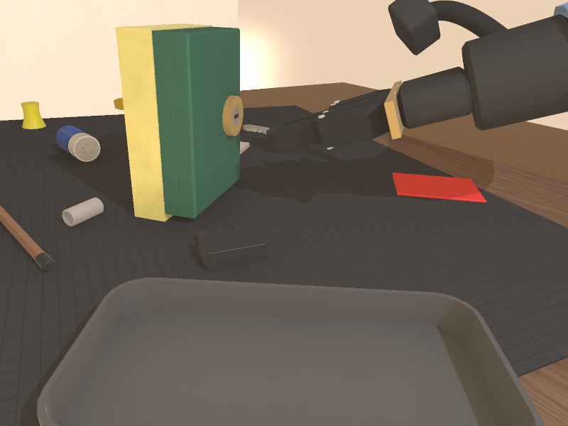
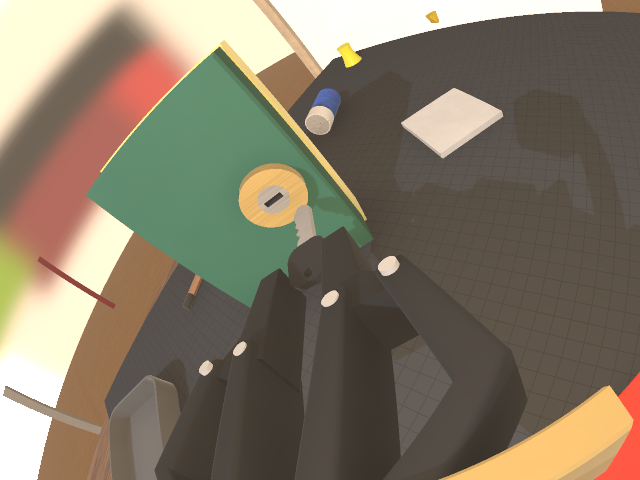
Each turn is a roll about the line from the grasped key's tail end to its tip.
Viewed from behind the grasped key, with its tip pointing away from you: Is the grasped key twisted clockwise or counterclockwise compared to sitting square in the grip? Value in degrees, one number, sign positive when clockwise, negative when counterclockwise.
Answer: -6.0

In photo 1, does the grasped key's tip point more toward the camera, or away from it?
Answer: away
